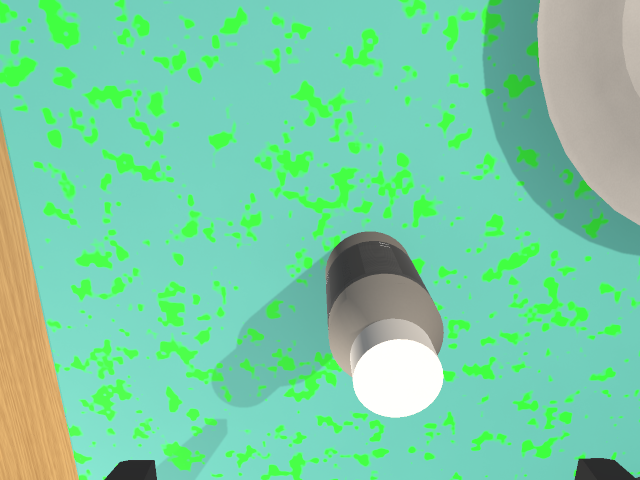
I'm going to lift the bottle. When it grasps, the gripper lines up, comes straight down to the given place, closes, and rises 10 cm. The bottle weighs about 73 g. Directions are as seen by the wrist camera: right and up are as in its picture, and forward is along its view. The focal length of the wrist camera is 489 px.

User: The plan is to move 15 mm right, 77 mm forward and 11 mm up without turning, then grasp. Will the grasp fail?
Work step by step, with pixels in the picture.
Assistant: Open fingertips: (273, 336) and (505, 336)
Their height above the table: 67 mm
Way in: clear.
The fingers overlap it by 23 mm from their tips.
Width at the pads: 36 mm
Once gripped, the pads press on it about 30° from head-on.
Weight: about 73 g
Center of mass: (378, 308), 2 mm horizontally from the middle of where it's gripped
The pads can hold that.
Answer: No.

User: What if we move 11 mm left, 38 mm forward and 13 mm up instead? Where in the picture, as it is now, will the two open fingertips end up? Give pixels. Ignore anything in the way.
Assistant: (163, 357) and (464, 356)

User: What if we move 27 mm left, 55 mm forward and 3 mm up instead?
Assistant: (127, 376) and (394, 375)

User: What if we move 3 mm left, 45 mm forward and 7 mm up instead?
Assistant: (199, 373) and (485, 372)

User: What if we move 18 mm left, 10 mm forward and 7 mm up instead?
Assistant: (88, 418) and (467, 417)
